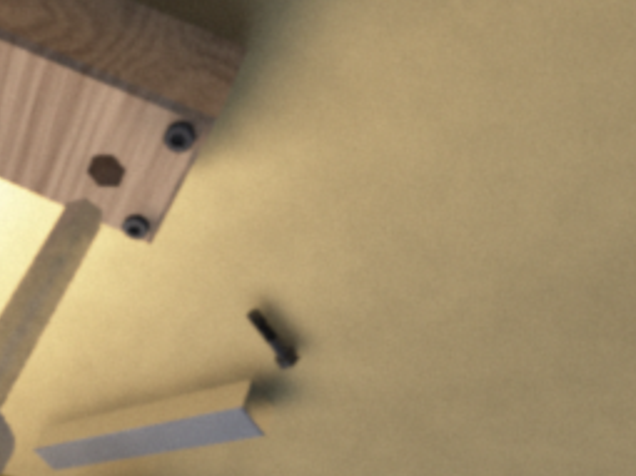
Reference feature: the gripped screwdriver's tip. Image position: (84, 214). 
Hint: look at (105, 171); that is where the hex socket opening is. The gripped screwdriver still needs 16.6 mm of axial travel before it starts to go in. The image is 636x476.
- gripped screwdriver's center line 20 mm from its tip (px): (51, 271)
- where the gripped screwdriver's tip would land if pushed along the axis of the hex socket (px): (108, 166)
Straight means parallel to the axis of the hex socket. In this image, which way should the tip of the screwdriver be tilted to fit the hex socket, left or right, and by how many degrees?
Left, 2 degrees
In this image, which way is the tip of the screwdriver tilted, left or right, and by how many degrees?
Right, 2 degrees
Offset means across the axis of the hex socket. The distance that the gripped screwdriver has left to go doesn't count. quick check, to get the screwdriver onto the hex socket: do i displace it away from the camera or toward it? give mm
away from the camera, 1.4 mm
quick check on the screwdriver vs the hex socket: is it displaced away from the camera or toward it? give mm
toward the camera, 1.4 mm
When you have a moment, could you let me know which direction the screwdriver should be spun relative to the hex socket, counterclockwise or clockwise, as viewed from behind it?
Clockwise
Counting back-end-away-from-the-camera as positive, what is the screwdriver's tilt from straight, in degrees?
-3 degrees
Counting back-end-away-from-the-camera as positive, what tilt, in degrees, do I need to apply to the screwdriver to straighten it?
3 degrees
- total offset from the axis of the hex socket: 1.4 mm
